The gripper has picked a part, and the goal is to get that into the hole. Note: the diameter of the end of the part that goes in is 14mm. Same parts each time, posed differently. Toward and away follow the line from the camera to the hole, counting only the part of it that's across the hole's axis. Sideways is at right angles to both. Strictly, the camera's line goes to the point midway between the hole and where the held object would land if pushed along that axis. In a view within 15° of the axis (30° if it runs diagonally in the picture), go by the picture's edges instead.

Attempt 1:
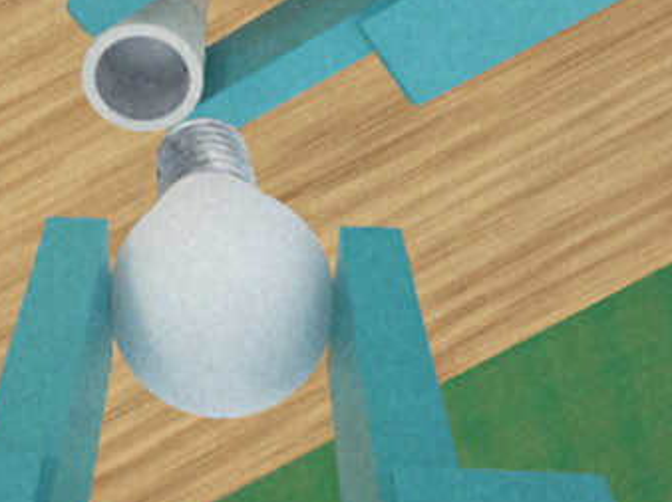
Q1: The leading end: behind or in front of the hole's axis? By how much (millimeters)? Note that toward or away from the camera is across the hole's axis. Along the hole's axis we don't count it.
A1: behind, 4.6 mm
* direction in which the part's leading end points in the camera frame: [-0.07, -0.52, 0.85]

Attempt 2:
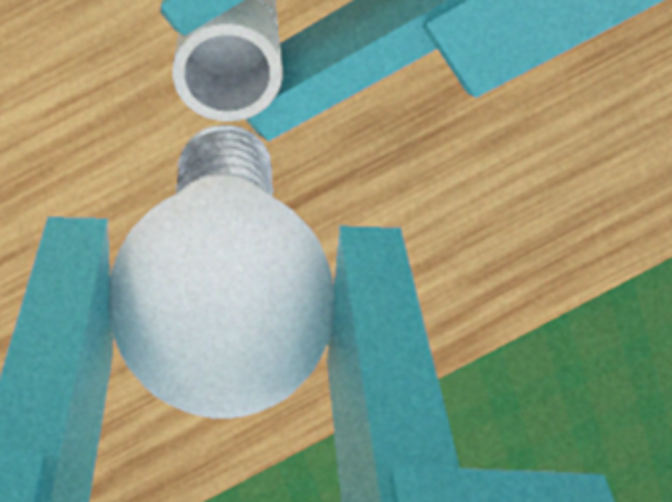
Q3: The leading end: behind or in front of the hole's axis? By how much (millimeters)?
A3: 0.0 mm
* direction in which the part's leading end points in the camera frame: [0.04, -0.47, 0.88]

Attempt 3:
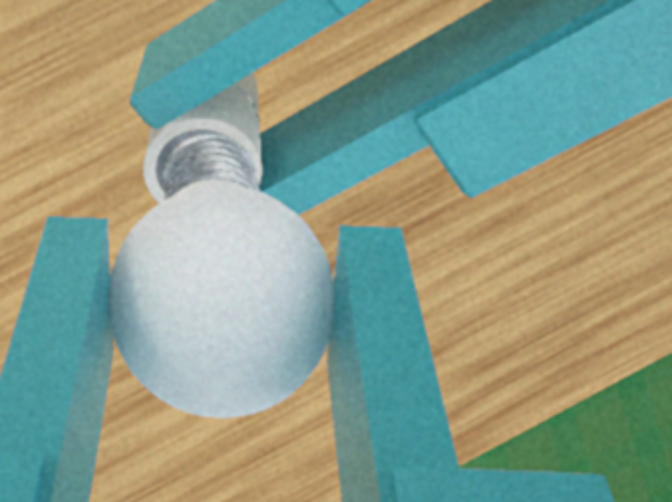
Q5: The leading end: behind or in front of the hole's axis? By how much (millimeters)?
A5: in front, 5.6 mm
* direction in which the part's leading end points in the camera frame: [-0.03, -0.42, 0.90]

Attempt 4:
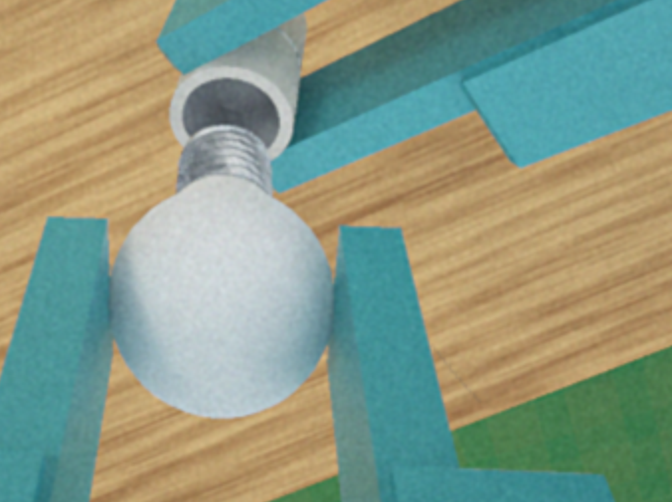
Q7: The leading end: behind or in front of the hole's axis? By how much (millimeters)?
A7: behind, 3.1 mm
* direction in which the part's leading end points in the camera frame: [0.04, -0.47, 0.88]

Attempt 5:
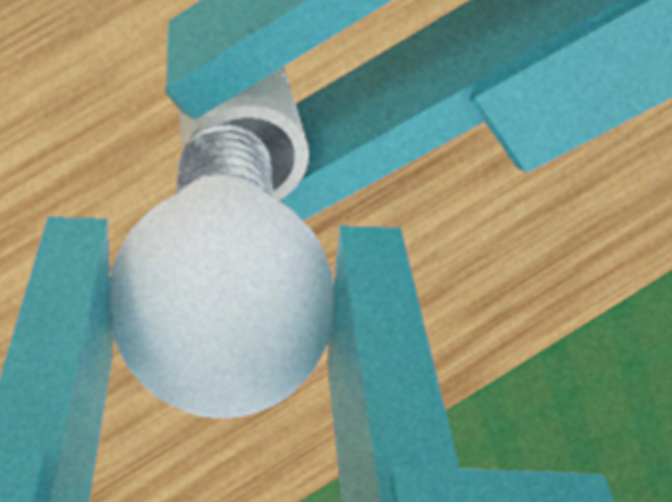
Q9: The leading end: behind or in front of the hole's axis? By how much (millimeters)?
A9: in front, 1.3 mm
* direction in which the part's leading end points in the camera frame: [0.04, -0.47, 0.88]

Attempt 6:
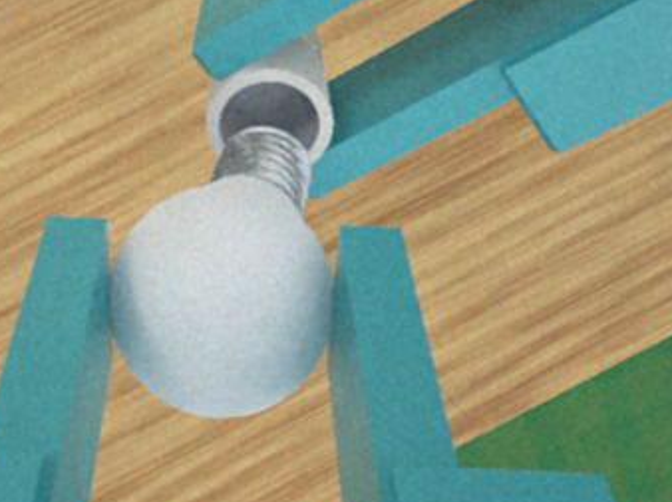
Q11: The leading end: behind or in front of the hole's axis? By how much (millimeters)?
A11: behind, 3.8 mm
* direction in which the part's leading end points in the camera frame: [0.25, -0.47, 0.85]

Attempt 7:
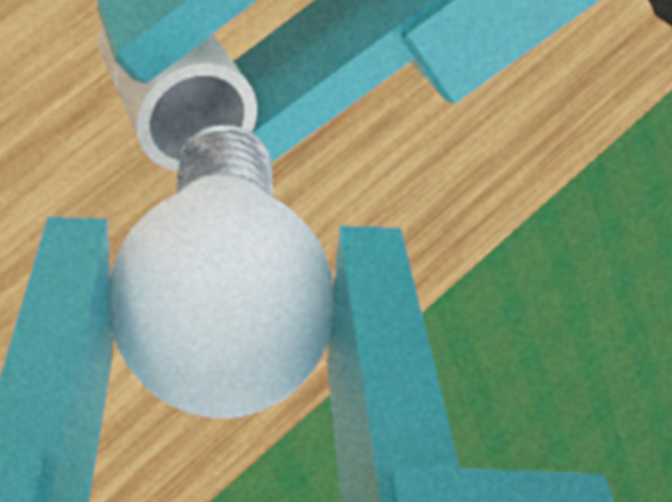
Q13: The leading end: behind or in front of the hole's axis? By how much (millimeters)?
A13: behind, 4.3 mm
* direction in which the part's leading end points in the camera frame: [0.04, -0.47, 0.88]

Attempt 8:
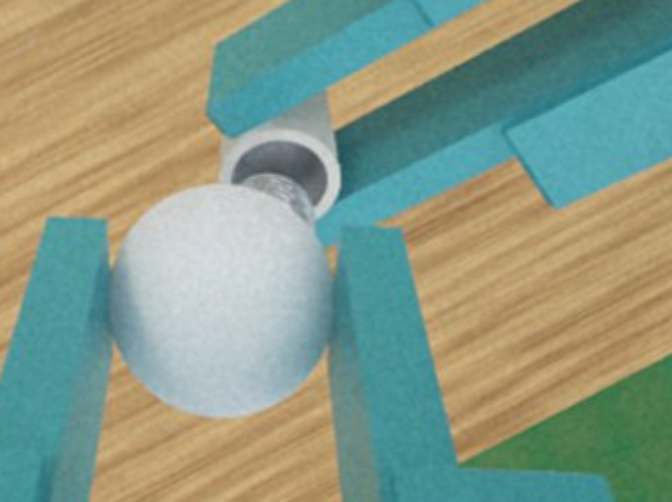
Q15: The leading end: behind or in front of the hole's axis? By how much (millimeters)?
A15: behind, 0.9 mm
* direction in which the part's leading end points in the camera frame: [0.27, -0.20, 0.94]
